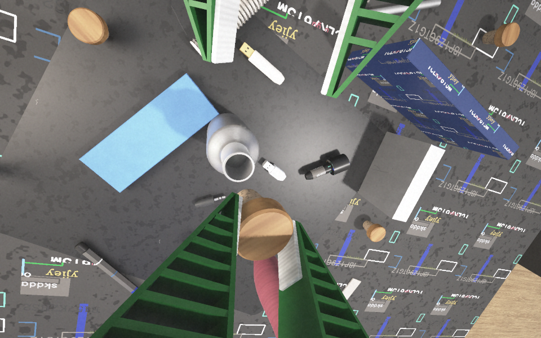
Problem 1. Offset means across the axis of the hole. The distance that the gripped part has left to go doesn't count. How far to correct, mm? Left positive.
-2 mm
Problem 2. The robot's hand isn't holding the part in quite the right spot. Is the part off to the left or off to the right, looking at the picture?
It's off to the left.
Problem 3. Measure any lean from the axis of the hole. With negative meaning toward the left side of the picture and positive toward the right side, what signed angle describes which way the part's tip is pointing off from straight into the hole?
-6°
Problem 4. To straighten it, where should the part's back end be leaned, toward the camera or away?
It should be leaned toward the camera.
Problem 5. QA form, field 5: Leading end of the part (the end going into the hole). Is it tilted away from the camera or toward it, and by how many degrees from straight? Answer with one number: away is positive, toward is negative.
-6°
